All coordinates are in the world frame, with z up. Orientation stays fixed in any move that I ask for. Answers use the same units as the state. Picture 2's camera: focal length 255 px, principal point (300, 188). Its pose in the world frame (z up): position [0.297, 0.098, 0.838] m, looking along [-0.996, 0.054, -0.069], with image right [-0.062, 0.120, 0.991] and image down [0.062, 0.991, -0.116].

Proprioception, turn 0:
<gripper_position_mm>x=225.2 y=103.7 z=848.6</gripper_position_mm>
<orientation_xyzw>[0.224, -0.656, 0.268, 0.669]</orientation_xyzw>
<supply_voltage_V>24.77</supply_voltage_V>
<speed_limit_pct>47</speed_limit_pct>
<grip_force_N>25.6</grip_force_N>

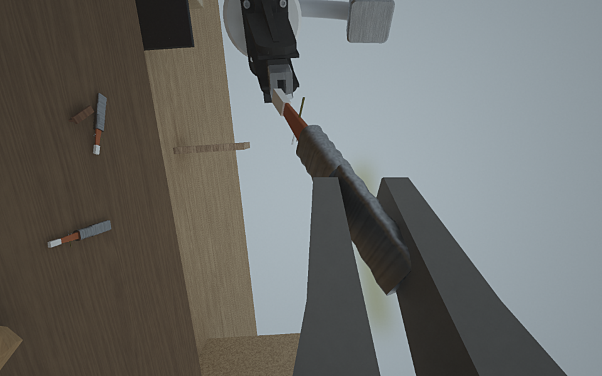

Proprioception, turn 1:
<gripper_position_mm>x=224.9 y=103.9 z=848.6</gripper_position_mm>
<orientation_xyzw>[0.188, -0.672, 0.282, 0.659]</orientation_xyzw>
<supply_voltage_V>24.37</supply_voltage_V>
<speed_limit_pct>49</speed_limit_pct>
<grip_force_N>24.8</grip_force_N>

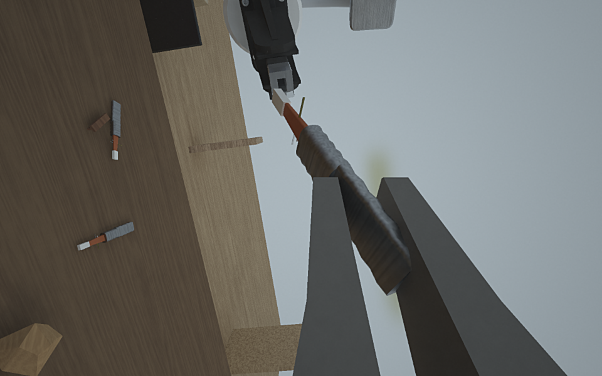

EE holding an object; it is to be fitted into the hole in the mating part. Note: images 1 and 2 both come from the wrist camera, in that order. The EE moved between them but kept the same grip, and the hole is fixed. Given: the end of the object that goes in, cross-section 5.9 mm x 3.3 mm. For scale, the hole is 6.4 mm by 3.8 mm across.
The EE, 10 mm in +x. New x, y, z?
x=234.9 y=103.9 z=848.6
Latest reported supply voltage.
24.37 V
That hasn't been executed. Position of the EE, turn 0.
x=225.2 y=103.7 z=848.6
